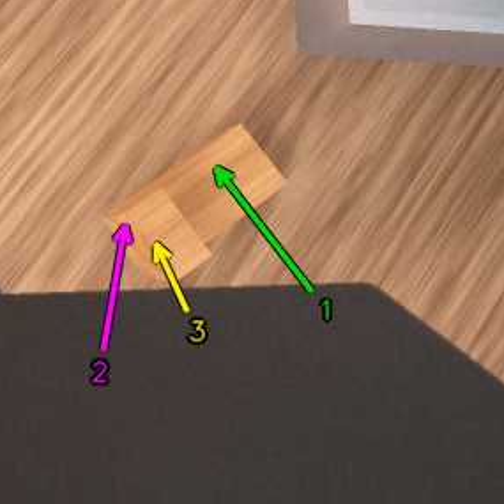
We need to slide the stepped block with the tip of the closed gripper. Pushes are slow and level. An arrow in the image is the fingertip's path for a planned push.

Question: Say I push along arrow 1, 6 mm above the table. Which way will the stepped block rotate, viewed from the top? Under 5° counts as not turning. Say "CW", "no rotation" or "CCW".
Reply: CCW
